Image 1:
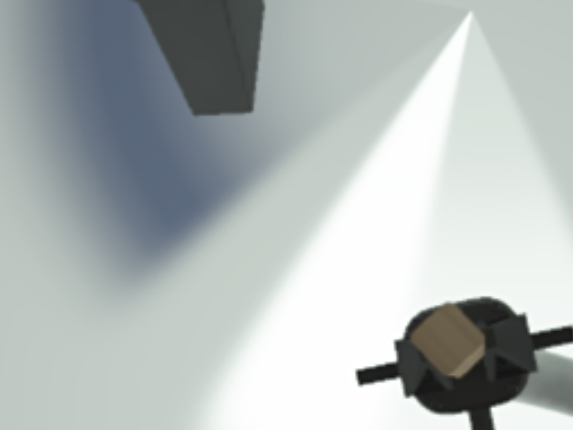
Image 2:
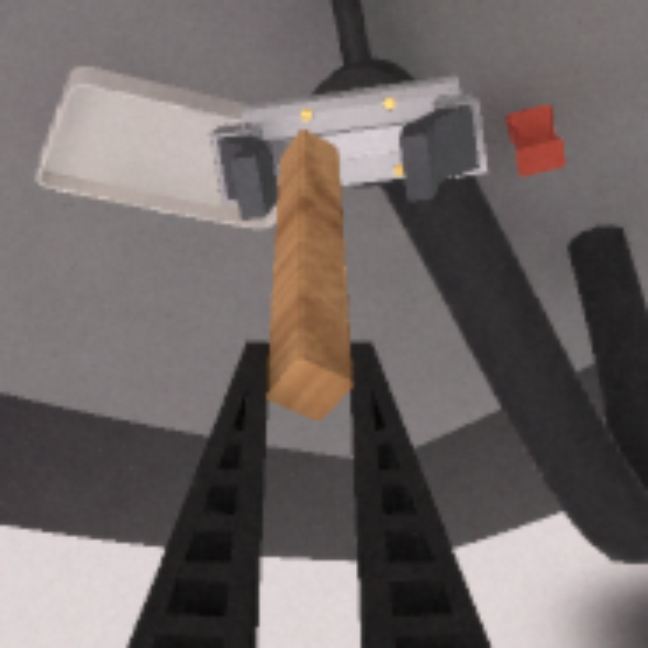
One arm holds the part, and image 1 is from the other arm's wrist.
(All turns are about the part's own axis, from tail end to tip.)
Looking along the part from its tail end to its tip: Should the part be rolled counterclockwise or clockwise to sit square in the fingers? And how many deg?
31.8° counterclockwise
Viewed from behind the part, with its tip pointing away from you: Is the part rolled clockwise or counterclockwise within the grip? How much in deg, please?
31.8° clockwise
